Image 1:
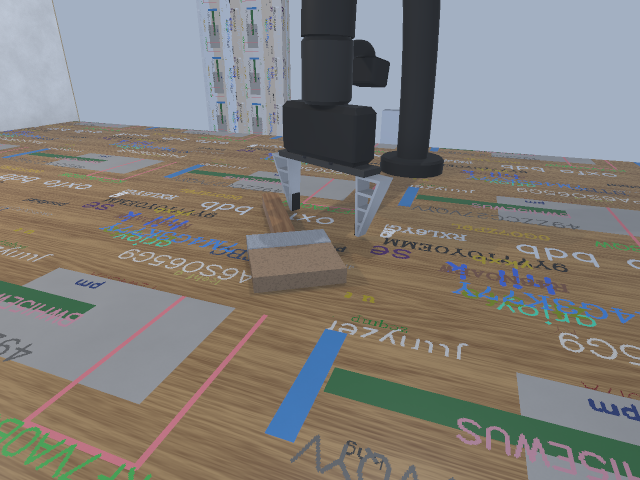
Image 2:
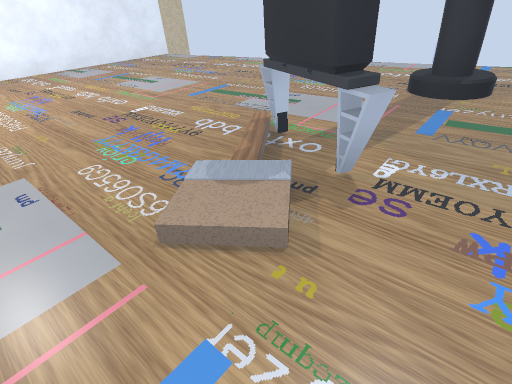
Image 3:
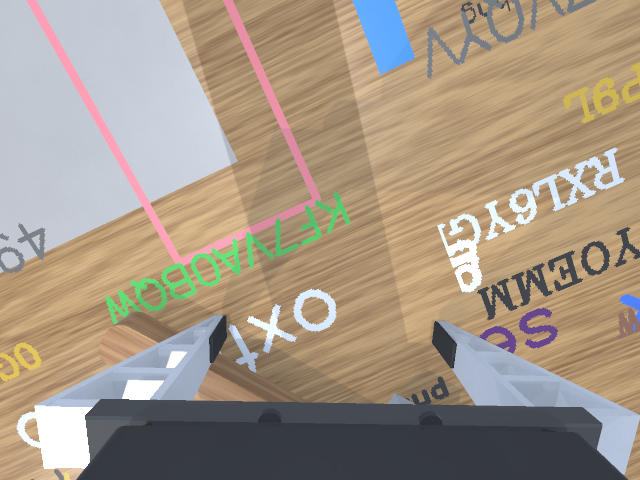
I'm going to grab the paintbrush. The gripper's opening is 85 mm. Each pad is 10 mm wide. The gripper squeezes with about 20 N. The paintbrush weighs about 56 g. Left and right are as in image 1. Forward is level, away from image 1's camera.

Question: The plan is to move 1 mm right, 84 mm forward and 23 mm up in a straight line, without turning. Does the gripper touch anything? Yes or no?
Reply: No
